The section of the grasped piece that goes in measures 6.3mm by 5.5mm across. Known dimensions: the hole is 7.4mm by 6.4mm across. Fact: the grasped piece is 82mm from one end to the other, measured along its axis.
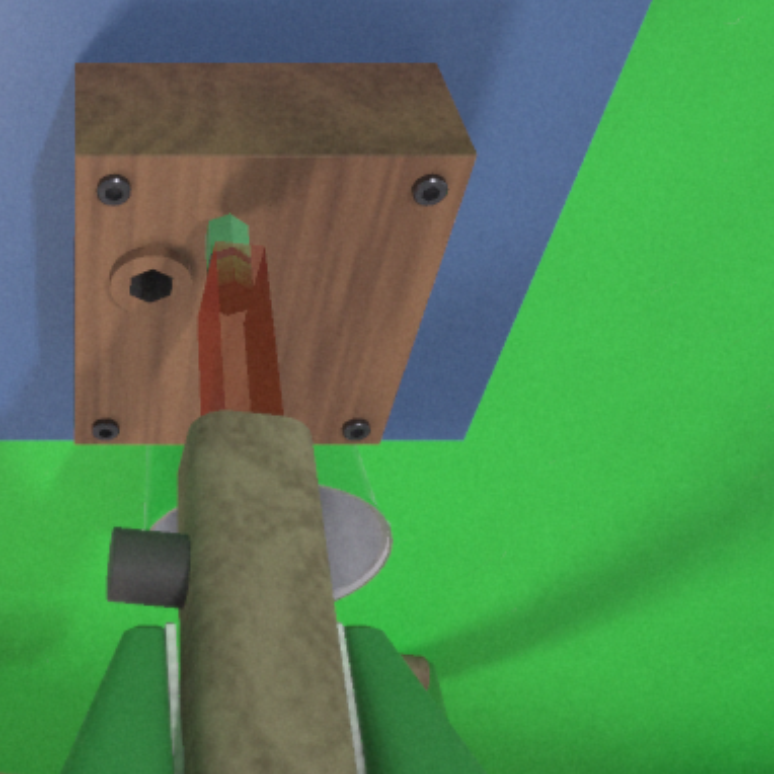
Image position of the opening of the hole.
[151, 286]

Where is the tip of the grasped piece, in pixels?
[226, 230]

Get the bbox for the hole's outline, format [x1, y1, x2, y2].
[129, 269, 172, 302]

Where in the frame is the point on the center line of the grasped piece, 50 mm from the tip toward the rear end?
[246, 522]

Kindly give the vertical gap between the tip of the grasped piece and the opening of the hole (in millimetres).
2 mm

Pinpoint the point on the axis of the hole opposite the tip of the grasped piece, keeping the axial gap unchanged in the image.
[151, 294]

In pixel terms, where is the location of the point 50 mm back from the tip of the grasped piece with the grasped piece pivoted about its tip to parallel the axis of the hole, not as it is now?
[273, 533]

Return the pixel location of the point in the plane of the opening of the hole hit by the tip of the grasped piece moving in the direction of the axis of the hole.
[224, 222]

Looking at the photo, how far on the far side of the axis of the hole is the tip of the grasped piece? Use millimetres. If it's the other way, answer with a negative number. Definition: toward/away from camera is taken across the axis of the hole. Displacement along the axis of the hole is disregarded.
-11

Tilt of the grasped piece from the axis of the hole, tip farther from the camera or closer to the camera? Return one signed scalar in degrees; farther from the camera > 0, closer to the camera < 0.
2.7

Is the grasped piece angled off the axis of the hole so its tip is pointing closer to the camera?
no

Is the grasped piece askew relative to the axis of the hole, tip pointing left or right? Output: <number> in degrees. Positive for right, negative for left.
3.1

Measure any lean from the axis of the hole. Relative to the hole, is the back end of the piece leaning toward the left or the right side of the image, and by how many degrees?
Toward the left side, 3.1 degrees

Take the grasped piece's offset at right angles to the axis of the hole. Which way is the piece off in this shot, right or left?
It's off to the right.

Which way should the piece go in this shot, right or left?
It should go left.
